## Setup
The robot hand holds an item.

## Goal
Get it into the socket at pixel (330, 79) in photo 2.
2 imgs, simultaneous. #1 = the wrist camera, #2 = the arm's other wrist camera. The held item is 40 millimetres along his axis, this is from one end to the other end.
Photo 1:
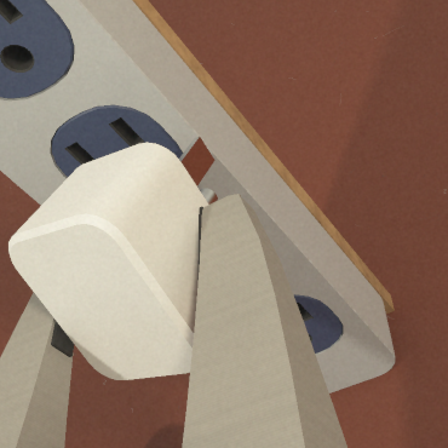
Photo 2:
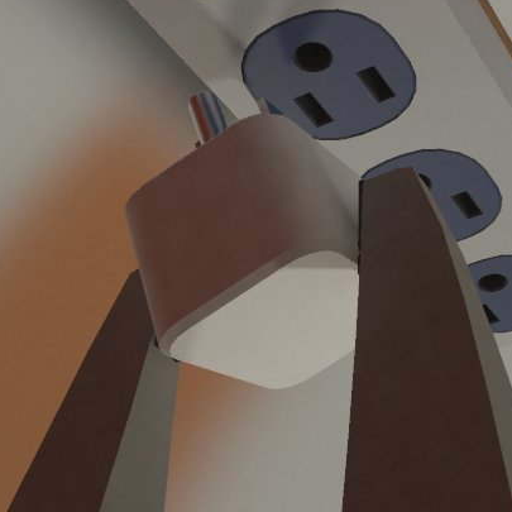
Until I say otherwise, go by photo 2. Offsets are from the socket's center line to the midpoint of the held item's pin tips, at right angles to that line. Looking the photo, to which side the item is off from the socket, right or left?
Left

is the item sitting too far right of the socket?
no

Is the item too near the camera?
No

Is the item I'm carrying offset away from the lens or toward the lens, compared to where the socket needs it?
It's offset away from the lens.

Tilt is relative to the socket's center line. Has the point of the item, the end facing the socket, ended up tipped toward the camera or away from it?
Toward the camera

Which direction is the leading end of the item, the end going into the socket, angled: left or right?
left

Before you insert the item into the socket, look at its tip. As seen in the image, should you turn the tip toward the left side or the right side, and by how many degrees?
The right side, 22 degrees

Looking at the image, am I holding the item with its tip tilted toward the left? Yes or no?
Yes
